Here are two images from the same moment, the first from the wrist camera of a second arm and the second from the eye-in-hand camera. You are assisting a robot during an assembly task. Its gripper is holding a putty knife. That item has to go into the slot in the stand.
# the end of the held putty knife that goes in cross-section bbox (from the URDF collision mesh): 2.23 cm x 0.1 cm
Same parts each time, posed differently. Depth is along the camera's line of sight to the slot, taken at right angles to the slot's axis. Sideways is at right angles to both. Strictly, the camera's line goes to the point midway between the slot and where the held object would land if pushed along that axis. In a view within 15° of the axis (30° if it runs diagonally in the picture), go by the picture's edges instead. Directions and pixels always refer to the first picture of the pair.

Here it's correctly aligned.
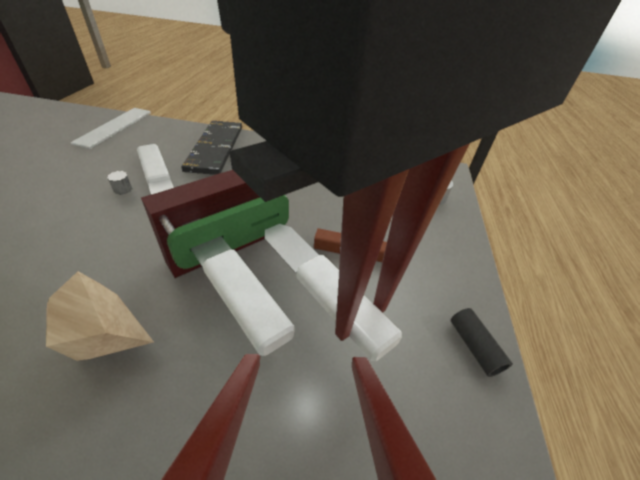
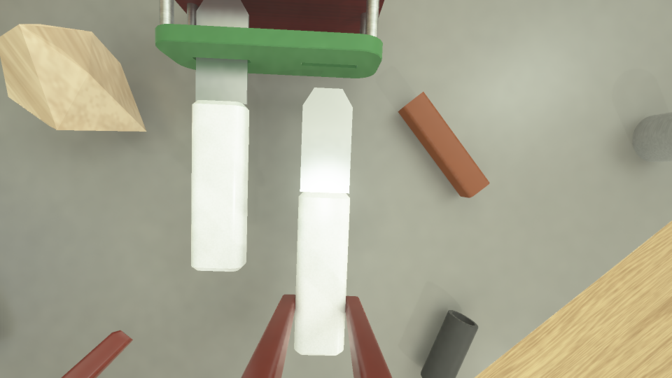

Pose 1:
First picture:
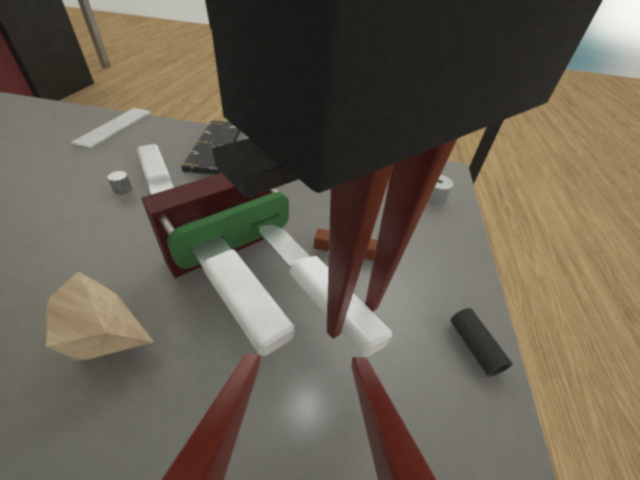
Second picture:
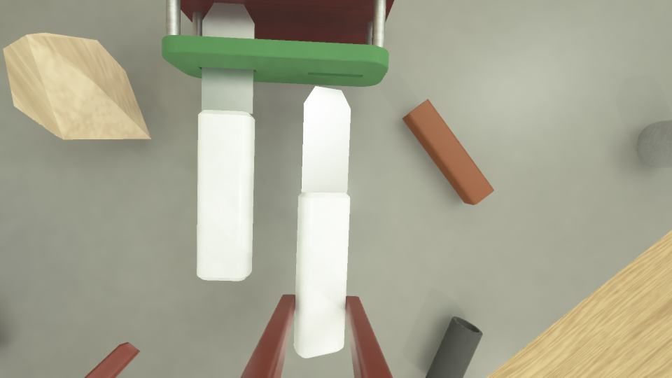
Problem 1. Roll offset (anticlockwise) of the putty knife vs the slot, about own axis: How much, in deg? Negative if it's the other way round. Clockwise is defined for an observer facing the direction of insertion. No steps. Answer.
-21.2

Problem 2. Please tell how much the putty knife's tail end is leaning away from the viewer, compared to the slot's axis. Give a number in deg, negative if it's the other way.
0.0
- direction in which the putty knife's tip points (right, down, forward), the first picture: [-0.61, -0.58, 0.54]

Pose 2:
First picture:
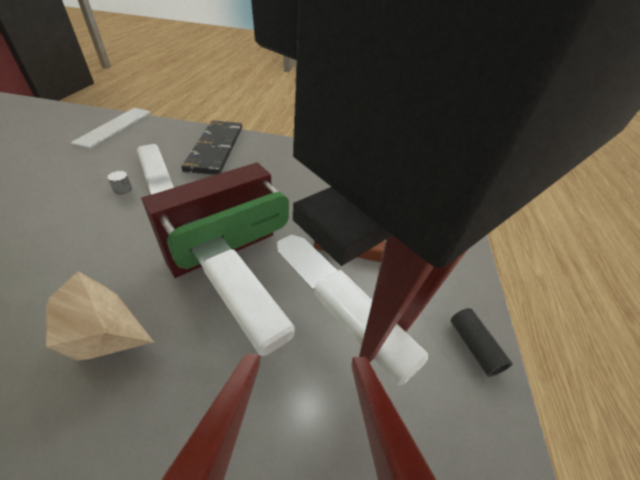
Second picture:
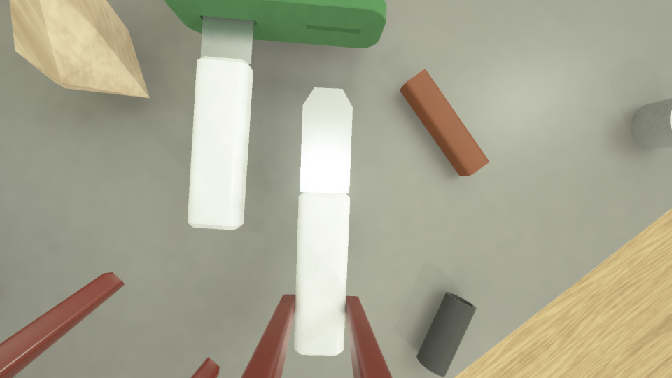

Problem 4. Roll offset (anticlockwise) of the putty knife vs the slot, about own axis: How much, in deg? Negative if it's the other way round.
0.0

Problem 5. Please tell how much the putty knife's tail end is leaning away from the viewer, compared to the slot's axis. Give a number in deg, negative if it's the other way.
2.9
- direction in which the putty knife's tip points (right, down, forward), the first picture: [-0.63, -0.59, 0.50]

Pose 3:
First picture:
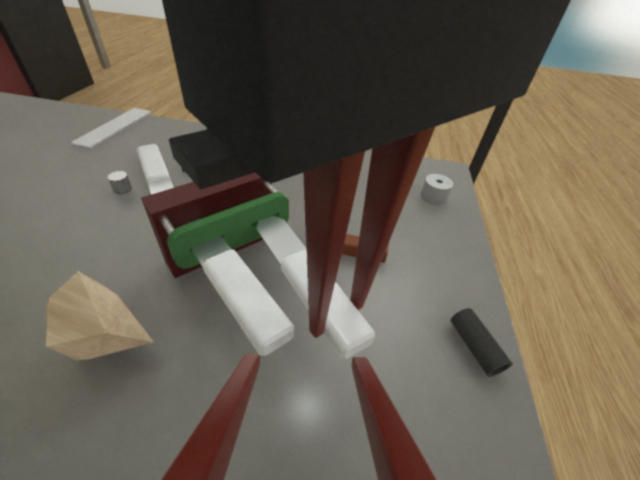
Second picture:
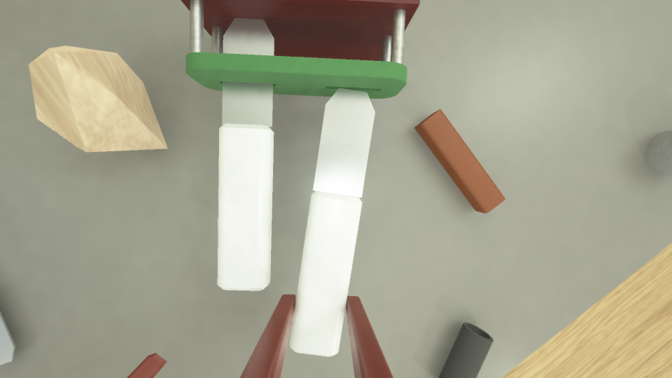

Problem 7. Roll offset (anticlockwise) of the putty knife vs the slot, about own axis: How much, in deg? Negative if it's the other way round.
0.0

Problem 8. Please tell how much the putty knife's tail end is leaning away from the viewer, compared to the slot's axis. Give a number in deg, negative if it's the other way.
-2.9
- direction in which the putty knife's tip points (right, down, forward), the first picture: [-0.52, -0.62, 0.59]

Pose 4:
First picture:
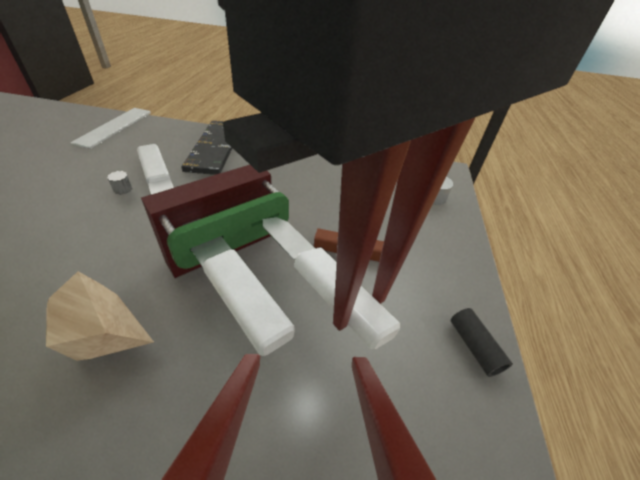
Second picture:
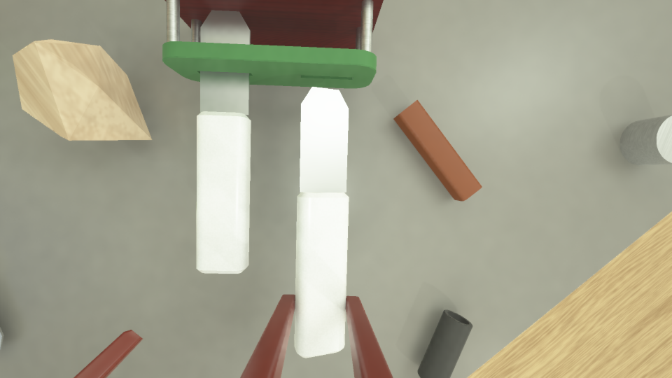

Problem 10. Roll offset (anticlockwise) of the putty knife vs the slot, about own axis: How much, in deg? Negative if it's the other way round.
-17.6

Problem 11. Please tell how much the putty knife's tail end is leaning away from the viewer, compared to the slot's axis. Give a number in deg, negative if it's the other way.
0.1
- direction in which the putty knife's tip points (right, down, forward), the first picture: [-0.61, -0.57, 0.54]

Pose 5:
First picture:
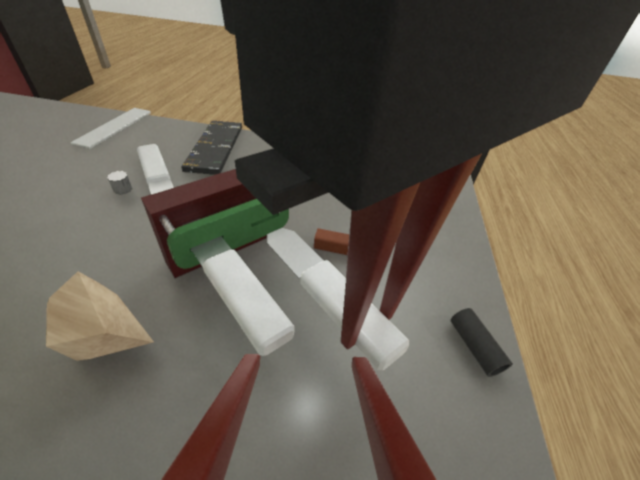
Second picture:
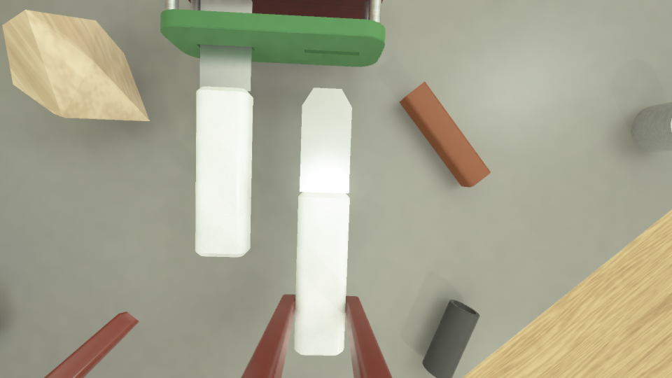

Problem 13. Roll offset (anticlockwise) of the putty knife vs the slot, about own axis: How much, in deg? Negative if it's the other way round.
0.2

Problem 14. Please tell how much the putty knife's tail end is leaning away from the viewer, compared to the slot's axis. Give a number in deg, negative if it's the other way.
0.0
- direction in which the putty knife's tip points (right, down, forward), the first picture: [-0.61, -0.57, 0.54]
